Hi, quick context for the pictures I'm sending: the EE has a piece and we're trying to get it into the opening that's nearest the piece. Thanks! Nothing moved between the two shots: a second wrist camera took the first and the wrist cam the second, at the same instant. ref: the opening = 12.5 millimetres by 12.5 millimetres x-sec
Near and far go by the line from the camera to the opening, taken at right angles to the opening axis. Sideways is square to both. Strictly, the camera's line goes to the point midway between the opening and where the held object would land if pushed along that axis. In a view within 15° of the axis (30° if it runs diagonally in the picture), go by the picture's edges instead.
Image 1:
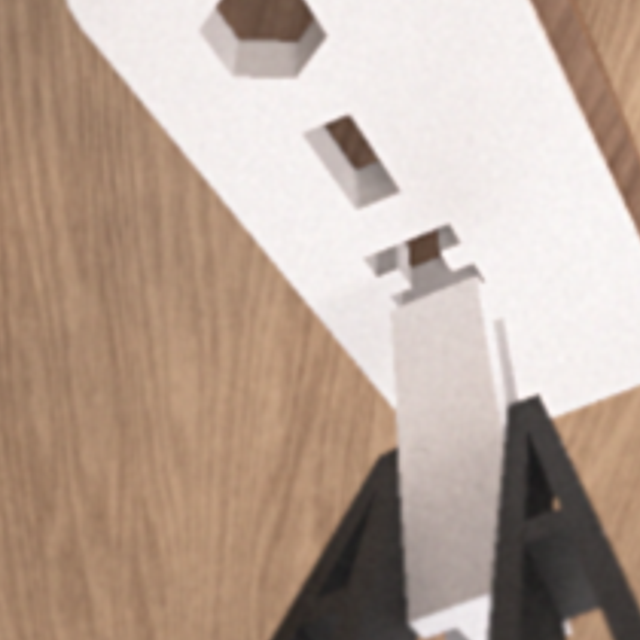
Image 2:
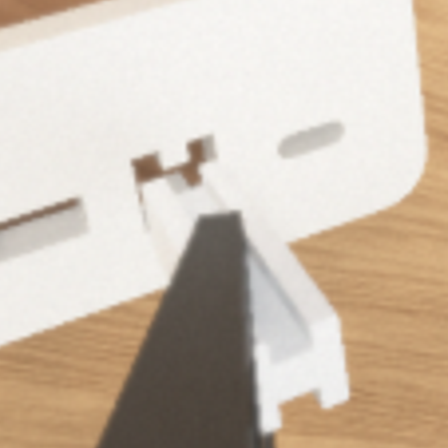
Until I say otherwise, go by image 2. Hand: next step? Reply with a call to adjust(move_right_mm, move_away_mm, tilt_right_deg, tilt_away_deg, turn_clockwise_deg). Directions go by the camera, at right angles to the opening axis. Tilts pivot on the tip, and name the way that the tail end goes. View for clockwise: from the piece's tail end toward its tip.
adjust(0.8, 4.1, 0, 0, 0)

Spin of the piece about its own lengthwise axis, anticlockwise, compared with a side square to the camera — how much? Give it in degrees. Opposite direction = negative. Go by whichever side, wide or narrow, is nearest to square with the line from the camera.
-18
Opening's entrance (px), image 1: (425, 270)
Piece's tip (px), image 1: (453, 321)
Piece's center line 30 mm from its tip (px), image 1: (483, 556)
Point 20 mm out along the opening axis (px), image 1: (438, 393)
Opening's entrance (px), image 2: (179, 183)
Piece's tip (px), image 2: (188, 207)
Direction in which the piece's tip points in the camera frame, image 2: [-0.38, -0.31, 0.87]
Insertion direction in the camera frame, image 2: [-0.38, -0.31, 0.87]
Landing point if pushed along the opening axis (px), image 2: (162, 166)
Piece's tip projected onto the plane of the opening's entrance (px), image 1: (444, 250)

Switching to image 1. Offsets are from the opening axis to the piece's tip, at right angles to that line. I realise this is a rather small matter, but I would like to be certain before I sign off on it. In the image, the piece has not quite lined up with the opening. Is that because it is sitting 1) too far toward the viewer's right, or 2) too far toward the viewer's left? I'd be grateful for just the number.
1

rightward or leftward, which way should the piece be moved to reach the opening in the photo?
leftward
